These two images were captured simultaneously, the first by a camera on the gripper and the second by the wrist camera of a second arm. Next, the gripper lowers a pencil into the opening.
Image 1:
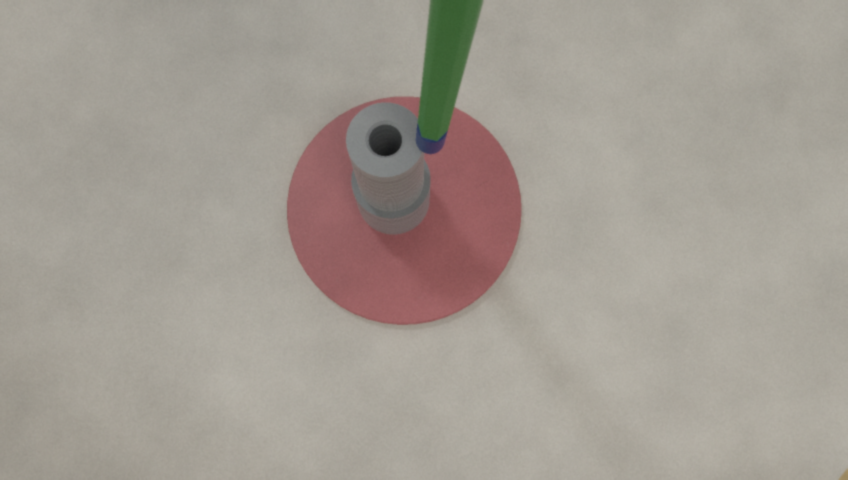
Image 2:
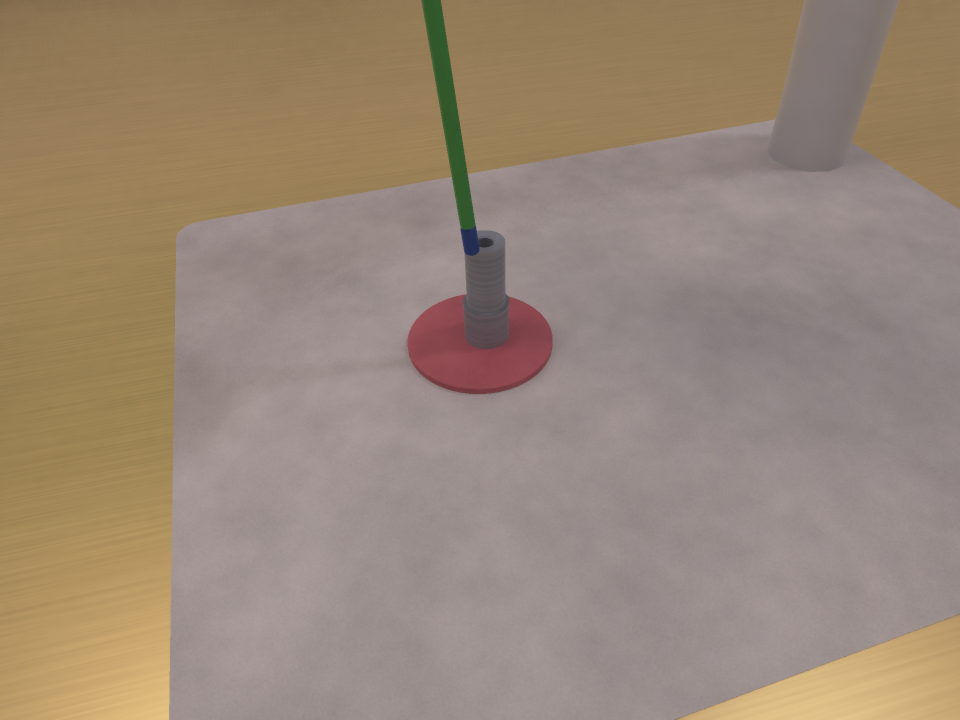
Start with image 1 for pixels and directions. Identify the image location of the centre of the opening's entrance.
(385, 139)
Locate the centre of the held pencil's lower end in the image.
(430, 140)
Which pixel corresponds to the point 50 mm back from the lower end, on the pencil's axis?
(442, 76)
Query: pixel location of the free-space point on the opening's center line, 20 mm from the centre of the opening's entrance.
(381, 109)
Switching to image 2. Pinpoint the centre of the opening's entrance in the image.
(484, 241)
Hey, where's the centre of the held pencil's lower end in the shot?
(472, 252)
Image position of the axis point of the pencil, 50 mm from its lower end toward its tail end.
(455, 151)
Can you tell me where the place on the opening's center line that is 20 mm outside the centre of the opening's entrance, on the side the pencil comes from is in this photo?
(483, 204)
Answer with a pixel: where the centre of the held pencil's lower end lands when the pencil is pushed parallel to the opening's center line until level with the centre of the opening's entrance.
(472, 253)
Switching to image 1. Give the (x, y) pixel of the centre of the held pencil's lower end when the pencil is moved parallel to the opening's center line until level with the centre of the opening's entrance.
(430, 141)
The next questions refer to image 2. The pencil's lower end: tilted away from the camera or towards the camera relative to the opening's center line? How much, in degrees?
Towards, 1°
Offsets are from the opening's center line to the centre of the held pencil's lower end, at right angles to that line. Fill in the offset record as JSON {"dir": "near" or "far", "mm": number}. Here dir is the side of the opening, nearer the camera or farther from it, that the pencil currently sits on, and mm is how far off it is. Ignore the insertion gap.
{"dir": "near", "mm": 9.6}
